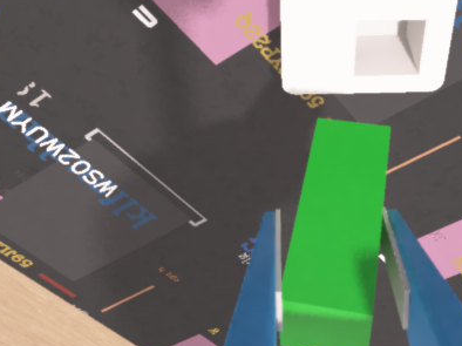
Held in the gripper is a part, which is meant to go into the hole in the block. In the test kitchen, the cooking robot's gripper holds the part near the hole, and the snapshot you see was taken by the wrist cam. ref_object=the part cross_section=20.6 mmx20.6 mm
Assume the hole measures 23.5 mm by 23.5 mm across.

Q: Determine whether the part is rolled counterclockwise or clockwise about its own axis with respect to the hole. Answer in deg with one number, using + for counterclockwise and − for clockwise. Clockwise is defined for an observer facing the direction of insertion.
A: 0
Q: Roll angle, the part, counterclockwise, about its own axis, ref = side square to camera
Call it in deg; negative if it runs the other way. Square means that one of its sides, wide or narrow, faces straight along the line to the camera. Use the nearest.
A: +3
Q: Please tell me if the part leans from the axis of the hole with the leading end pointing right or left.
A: right
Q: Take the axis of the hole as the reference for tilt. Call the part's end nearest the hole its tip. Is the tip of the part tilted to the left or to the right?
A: The tip is tilted to the right.
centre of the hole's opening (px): (389, 50)
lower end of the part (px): (352, 147)
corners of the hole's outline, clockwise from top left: (357, 22), (426, 20), (419, 76), (353, 77)
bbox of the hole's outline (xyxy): [353, 20, 426, 77]
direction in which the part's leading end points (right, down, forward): [0.20, -0.64, 0.74]
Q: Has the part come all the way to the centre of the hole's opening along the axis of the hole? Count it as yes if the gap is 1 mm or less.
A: no
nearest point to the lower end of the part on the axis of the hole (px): (413, 142)
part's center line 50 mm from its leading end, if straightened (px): (374, 295)
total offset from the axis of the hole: 1.78 cm
